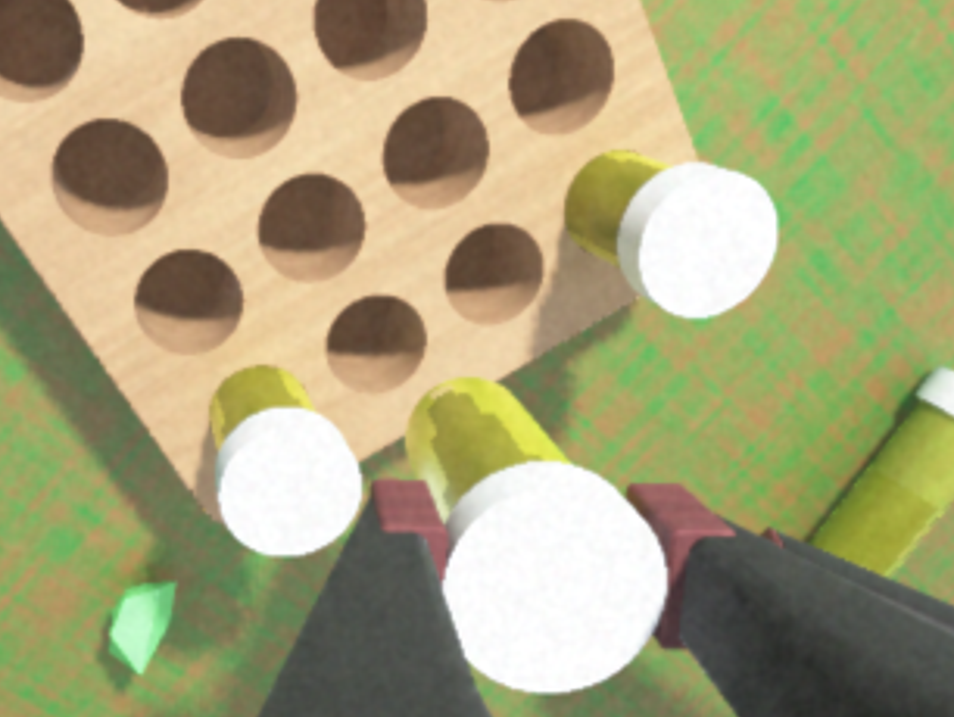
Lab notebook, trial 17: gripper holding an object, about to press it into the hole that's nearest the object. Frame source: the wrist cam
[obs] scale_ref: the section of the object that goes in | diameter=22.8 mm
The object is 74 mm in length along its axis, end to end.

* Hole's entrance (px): [376, 344]
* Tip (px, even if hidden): [465, 435]
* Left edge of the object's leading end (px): [411, 436]
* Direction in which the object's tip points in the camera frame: [-0.01, -0.28, 0.96]
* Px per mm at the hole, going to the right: 4.3
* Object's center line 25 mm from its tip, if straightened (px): [512, 492]
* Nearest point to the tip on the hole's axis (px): [436, 422]
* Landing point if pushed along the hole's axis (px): [400, 356]
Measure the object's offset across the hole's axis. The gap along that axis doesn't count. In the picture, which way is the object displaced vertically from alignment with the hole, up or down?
Down
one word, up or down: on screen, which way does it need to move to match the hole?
up
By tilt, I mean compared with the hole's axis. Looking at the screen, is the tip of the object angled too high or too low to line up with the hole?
Too low
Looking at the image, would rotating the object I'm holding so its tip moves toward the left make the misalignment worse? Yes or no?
No
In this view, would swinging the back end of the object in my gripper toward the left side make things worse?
Yes
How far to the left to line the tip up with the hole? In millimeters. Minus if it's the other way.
+6
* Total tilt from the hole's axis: 13°
